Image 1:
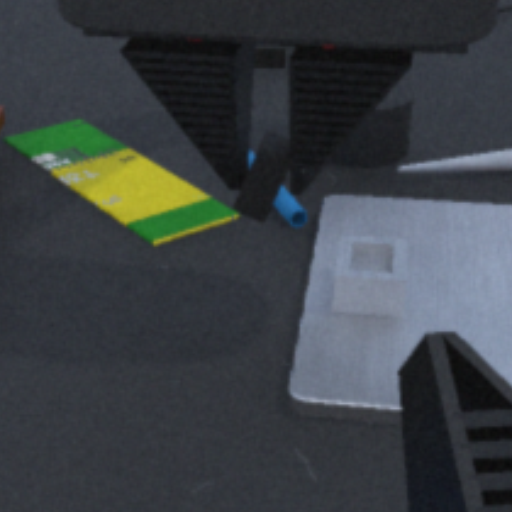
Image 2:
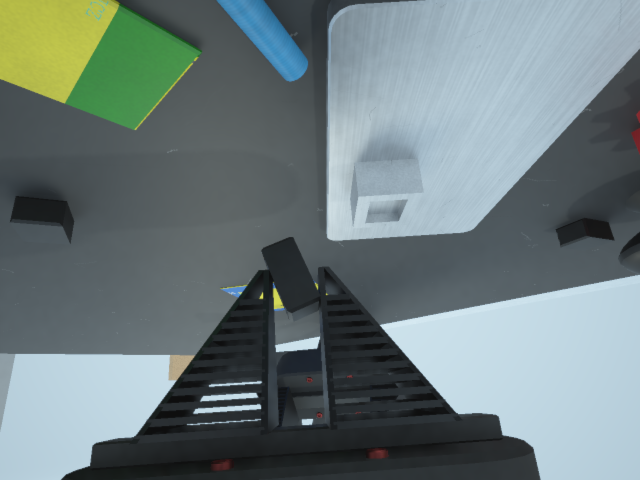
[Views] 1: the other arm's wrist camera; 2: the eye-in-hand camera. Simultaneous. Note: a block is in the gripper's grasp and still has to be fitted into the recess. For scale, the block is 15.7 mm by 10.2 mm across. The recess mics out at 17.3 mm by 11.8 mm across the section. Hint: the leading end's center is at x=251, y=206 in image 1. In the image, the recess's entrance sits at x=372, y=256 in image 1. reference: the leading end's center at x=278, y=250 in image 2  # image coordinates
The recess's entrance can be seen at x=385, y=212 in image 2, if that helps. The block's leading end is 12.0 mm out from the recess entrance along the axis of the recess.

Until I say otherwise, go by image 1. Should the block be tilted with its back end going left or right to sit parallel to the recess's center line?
left
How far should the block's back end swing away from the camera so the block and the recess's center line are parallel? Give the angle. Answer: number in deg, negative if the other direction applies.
1.3
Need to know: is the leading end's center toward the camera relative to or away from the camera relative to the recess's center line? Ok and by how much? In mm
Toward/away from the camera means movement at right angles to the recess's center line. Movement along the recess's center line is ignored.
away, 5.4 mm
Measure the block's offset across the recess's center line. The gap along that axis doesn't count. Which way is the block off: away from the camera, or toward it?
away
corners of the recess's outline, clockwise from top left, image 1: x=353, y=241, x=393, y=244, x=392, y=272, x=349, y=269
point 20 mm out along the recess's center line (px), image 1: x=376, y=193
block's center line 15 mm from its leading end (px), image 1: x=271, y=163
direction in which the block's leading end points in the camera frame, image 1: [-0.33, 0.79, 0.51]
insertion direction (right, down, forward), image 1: [0.02, 0.88, 0.48]
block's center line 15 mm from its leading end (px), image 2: x=297, y=293
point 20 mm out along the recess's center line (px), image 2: x=392, y=270
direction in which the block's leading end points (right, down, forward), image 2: [-0.42, -0.85, 0.32]
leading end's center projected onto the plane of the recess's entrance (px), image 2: x=277, y=215
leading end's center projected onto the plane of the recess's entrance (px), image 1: x=251, y=243
